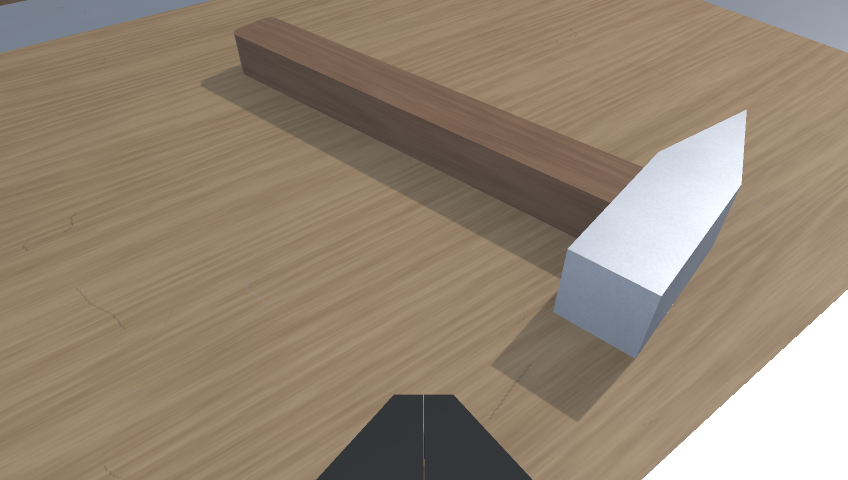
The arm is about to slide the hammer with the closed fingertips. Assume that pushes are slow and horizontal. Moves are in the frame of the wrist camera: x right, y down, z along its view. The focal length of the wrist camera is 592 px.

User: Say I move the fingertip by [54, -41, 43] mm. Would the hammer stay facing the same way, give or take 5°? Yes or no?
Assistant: Yes
